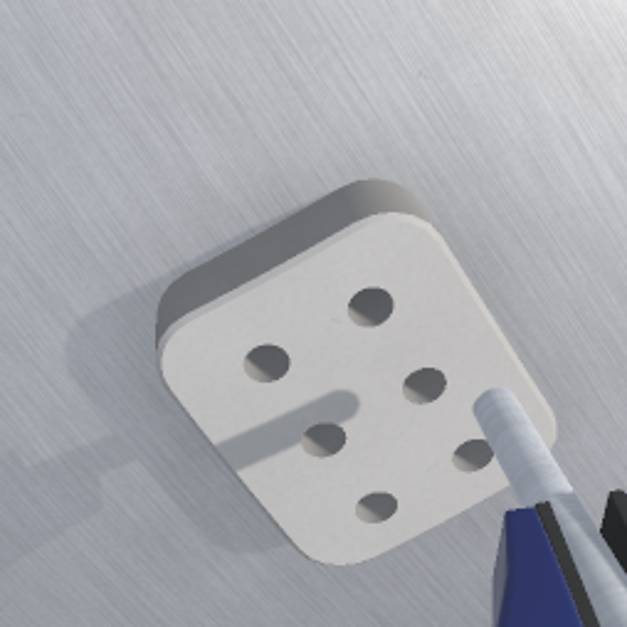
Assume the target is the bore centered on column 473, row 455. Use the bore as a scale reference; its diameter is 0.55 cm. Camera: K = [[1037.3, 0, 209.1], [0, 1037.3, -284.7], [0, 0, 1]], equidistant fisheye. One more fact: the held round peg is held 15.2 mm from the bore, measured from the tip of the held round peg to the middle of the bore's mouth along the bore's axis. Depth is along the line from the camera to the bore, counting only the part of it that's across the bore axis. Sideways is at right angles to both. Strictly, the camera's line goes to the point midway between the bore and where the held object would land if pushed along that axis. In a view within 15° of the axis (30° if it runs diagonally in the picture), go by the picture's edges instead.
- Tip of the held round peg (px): (494, 405)
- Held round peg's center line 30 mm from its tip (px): (588, 570)
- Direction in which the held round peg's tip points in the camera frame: [-0.03, 0.10, 0.99]
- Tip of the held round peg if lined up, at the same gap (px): (505, 522)
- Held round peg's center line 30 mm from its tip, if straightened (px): (588, 569)
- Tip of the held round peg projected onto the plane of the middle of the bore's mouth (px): (459, 344)

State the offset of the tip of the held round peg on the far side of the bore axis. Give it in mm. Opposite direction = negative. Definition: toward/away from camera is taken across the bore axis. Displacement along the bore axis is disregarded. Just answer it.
-17.5
